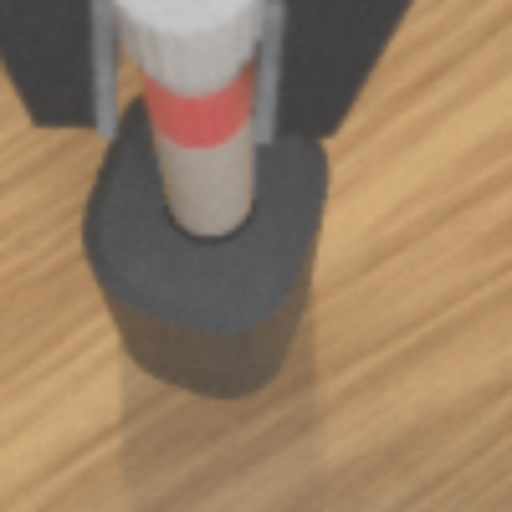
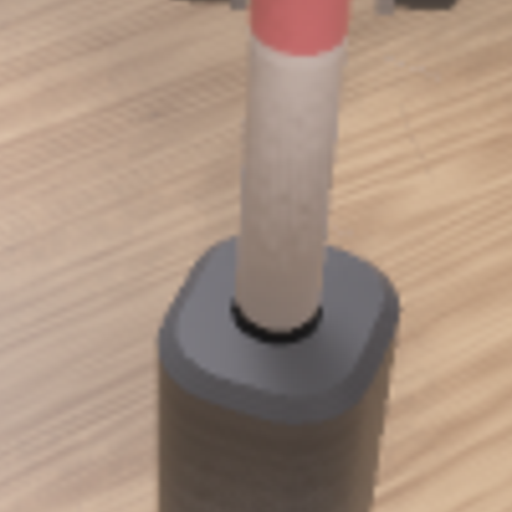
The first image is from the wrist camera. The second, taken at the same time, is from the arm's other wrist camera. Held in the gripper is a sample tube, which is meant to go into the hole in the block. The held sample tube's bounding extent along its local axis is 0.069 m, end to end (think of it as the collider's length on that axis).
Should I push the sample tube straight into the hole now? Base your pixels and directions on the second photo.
Yes. It's lined up and straight, so guide it straight in.
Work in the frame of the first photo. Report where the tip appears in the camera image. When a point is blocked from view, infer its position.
(209, 195)
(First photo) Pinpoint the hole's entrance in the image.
(209, 198)
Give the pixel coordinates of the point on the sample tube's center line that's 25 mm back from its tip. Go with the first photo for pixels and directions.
(202, 130)
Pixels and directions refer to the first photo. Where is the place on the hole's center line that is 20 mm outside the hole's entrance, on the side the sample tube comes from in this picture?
(205, 148)
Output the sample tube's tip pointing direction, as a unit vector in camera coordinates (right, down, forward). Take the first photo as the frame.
[0.01, 0.04, 1.00]
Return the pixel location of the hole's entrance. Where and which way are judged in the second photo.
(276, 311)
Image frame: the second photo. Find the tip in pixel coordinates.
(277, 301)
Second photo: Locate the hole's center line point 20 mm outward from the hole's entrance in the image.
(287, 166)
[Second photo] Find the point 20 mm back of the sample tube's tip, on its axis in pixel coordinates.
(288, 155)
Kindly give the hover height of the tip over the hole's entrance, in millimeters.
1.4
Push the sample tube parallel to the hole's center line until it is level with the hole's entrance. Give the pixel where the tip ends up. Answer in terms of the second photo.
(276, 310)
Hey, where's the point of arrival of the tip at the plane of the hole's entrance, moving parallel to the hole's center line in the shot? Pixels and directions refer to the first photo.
(209, 198)
